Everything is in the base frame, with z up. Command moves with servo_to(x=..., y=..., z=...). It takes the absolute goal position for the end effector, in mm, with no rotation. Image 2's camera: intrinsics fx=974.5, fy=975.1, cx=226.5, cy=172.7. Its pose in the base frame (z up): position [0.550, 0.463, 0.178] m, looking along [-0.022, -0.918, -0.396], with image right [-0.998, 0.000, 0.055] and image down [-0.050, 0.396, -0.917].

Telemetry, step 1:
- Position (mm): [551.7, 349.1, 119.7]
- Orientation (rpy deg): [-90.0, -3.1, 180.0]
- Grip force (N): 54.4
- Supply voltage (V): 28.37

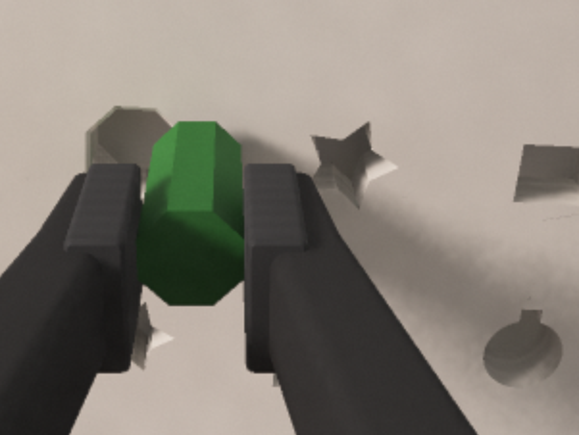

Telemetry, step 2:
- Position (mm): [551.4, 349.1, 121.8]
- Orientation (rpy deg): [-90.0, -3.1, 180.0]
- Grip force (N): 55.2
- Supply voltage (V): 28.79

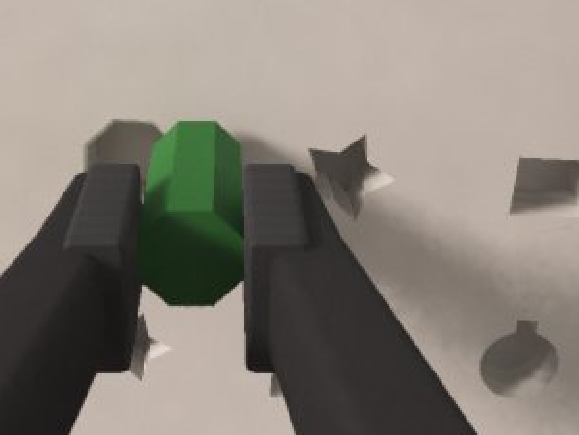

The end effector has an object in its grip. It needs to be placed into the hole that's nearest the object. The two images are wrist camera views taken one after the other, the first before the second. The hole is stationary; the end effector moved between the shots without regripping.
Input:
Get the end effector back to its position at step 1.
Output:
servo_to(x=551.7, y=349.1, z=119.7)
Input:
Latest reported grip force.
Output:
55.2 N
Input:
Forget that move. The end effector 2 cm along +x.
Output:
servo_to(x=571.4, y=349.1, z=121.8)
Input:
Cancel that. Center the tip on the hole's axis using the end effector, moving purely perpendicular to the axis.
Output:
servo_to(x=561.3, y=349.1, z=119.4)
